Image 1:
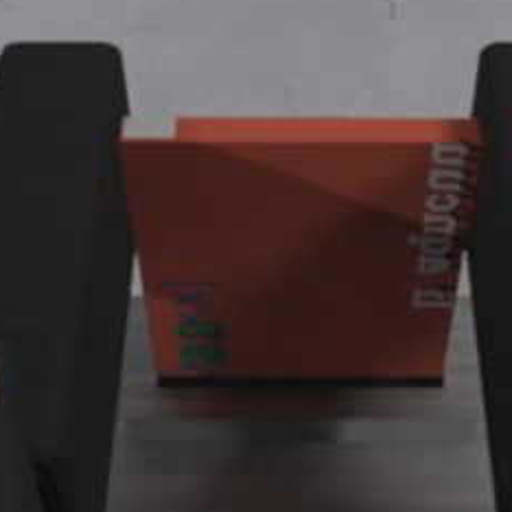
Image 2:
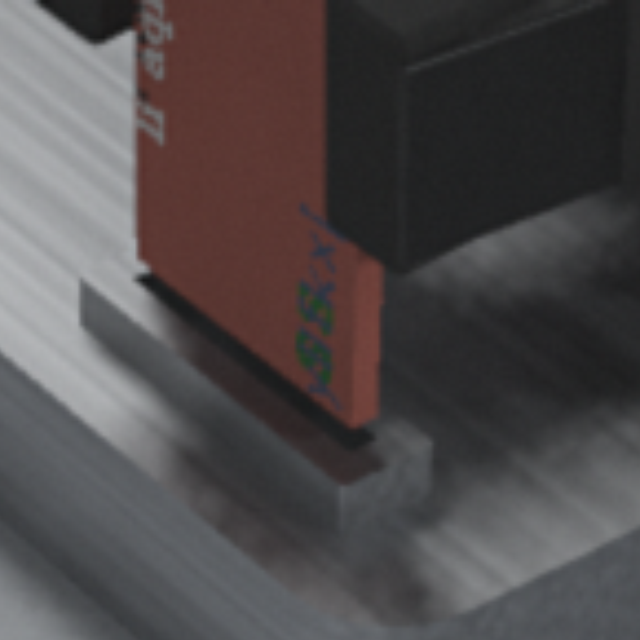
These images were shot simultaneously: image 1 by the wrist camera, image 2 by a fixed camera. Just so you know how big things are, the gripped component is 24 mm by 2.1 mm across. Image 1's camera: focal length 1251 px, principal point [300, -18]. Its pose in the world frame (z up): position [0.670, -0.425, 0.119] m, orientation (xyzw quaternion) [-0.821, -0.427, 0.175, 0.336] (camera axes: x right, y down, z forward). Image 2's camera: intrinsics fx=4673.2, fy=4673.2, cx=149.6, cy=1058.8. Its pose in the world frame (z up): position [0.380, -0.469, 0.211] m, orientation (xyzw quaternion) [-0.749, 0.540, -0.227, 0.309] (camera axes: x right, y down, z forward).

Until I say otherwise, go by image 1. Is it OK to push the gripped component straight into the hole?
Yes. It's lined up and straight, so guide it straight in.
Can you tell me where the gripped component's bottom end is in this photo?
[299, 365]
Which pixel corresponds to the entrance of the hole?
[300, 374]
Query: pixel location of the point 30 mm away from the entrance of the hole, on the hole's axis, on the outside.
[300, 164]
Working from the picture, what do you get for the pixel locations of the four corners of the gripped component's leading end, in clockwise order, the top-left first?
[158, 353], [440, 354], [442, 377], [156, 376]
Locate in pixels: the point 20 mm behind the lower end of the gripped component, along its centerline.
[300, 230]
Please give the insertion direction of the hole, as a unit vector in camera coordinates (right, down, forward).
[0.00, 0.70, 0.71]
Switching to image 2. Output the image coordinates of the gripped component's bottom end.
[253, 338]
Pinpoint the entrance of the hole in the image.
[252, 357]
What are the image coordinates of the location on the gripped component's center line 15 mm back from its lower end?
[256, 151]
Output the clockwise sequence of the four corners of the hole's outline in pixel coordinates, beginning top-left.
[130, 278], [159, 265], [378, 438], [349, 452]
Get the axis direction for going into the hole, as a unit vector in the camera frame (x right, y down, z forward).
[-0.01, 0.71, 0.71]
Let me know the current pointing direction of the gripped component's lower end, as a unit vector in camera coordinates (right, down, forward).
[0.00, 0.71, 0.71]
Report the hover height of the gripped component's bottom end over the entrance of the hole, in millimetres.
1.6
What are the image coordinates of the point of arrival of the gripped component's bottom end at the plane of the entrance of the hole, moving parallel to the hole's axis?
[253, 357]
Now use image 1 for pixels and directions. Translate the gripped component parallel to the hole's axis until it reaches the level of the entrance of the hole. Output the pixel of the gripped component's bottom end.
[299, 374]
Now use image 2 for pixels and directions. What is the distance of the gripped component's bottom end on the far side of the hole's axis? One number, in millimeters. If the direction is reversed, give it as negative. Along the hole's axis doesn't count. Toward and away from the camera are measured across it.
-0.1
